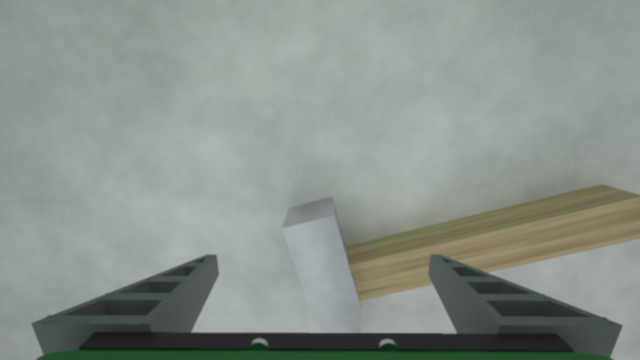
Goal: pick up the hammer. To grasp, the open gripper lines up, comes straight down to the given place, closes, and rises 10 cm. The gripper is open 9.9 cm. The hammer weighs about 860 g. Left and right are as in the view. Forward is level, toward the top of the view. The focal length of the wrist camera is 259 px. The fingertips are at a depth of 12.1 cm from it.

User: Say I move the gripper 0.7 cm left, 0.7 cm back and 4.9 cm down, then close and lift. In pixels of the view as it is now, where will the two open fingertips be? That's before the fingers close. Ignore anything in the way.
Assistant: (238, 229) and (388, 229)

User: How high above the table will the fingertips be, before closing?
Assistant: 1.4 cm

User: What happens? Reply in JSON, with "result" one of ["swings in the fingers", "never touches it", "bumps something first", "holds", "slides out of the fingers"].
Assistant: {"result": "swings in the fingers"}
